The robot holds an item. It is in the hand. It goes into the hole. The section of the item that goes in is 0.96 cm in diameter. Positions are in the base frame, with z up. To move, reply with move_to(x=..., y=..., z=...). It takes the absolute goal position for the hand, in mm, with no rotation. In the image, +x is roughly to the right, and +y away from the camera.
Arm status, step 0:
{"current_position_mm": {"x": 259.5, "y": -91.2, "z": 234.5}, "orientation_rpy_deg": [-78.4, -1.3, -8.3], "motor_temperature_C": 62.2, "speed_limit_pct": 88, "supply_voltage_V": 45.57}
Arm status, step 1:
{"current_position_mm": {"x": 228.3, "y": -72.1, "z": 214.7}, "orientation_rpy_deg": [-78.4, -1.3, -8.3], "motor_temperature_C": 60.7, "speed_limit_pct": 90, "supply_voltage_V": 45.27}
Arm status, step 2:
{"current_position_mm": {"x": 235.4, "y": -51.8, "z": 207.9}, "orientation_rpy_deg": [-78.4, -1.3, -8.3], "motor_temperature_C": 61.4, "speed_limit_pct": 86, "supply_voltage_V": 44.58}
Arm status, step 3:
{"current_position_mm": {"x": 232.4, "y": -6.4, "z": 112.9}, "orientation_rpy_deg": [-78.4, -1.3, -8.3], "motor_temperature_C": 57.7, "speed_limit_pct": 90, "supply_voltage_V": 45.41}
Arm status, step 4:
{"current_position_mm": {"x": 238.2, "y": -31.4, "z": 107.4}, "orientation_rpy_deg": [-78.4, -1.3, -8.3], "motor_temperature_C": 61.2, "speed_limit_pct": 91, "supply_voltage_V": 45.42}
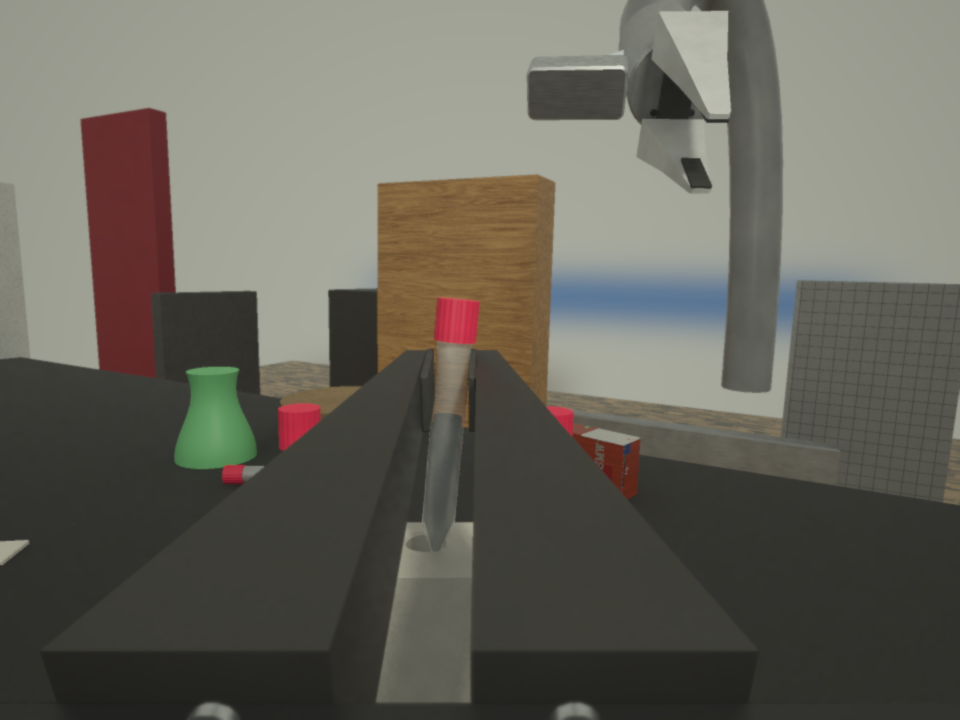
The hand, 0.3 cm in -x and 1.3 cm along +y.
move_to(x=235.2, y=-18.4, z=107.4)

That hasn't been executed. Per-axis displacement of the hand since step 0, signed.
{"x": -21.3, "y": 59.8, "z": -127.1}

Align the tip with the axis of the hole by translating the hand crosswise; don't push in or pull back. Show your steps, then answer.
Now at {"x": 238.2, "y": -31.4, "z": 107.4}
Move by {"x": -2.2, "y": 8.3, "z": 0.0}
x: 238.2 - 2.2 = 236.0
y: -31.4 + 8.3 = -23.1
z: 107.4 + 0.0 = 107.4
Final answer: move_to(x=236.0, y=-23.1, z=107.4)
